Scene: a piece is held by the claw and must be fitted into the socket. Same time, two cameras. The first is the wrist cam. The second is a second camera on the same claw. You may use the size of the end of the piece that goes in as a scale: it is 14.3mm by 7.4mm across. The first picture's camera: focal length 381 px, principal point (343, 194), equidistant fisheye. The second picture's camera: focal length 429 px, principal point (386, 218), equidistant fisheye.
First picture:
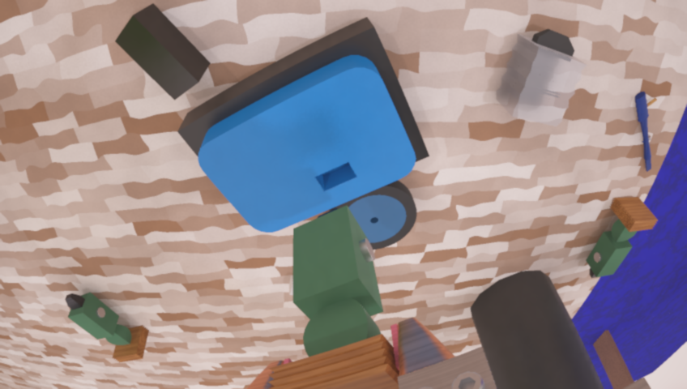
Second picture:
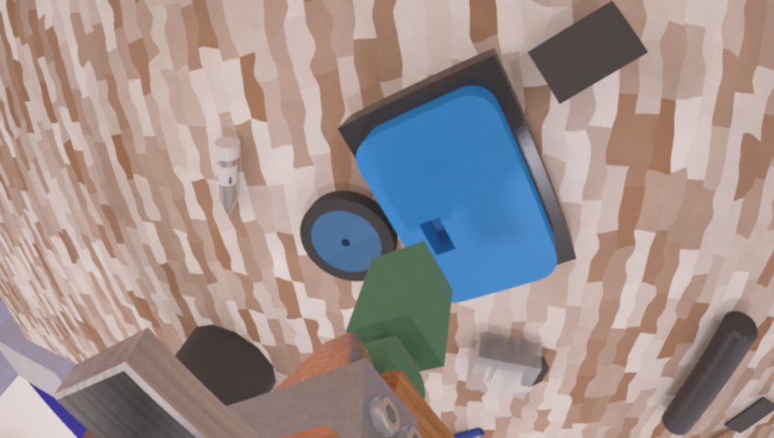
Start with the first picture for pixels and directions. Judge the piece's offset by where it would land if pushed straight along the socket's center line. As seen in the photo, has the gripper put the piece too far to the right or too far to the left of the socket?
It has put it too far to the left.
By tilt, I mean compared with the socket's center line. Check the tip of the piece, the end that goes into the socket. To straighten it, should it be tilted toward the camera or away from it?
Toward the camera
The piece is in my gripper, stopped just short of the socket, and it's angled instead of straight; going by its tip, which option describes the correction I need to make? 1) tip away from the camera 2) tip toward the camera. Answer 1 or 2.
2
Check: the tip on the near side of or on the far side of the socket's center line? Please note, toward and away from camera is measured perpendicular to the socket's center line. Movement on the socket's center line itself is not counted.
far side
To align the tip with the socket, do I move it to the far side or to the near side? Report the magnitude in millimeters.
near side, 5 mm
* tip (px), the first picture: (329, 215)
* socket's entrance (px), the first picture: (336, 177)
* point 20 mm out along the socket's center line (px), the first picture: (340, 208)
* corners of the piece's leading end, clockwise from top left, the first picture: (318, 215), (336, 208), (341, 215), (323, 222)
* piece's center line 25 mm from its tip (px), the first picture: (334, 260)
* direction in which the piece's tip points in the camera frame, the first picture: [-0.09, -0.59, 0.80]
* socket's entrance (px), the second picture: (437, 237)
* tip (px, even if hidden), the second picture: (417, 254)
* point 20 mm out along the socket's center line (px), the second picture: (430, 267)
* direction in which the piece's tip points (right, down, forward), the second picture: [0.18, -0.51, 0.84]
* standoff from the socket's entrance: 18 mm
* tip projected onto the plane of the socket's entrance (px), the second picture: (425, 227)
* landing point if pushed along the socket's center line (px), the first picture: (326, 187)
